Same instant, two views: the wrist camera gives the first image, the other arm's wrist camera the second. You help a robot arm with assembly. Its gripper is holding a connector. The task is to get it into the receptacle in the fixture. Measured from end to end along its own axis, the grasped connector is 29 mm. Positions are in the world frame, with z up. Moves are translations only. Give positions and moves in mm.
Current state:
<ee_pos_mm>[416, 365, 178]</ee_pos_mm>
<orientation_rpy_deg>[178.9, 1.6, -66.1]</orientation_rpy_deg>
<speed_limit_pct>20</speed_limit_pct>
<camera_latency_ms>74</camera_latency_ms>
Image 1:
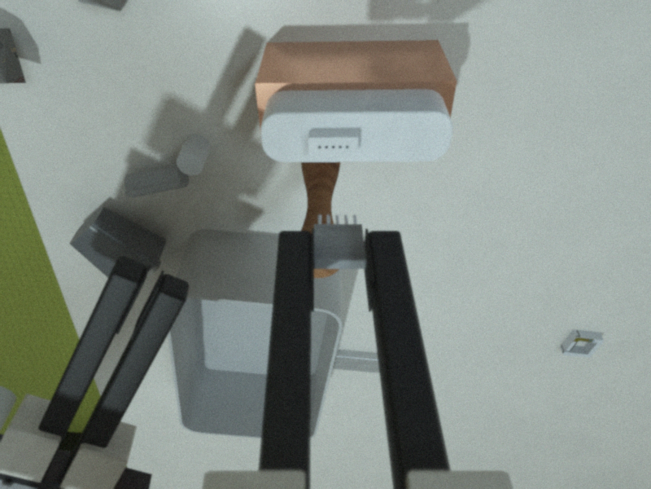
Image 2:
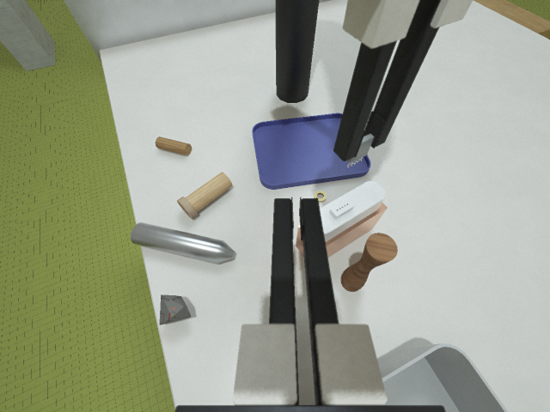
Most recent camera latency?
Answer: 74 ms
